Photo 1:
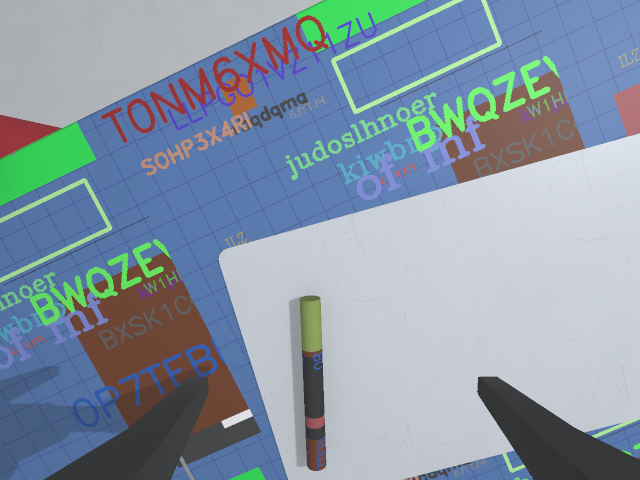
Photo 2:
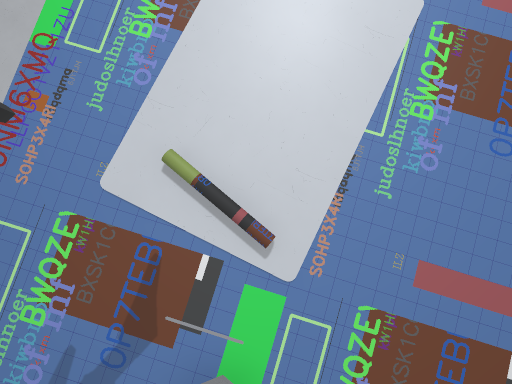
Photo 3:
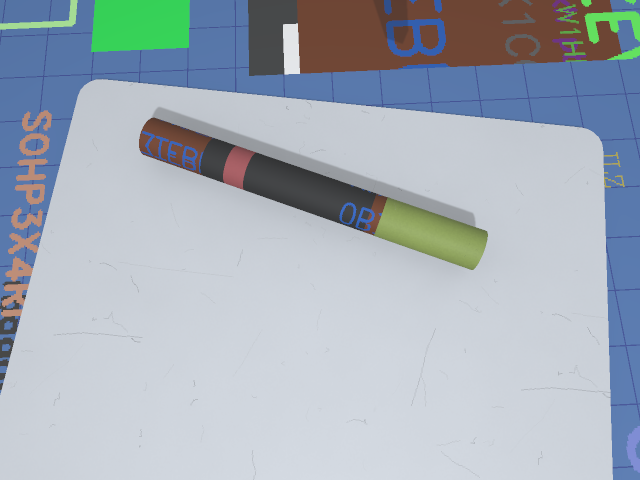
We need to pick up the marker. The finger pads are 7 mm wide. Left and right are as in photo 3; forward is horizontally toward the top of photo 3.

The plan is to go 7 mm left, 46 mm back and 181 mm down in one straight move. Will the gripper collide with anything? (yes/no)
yes
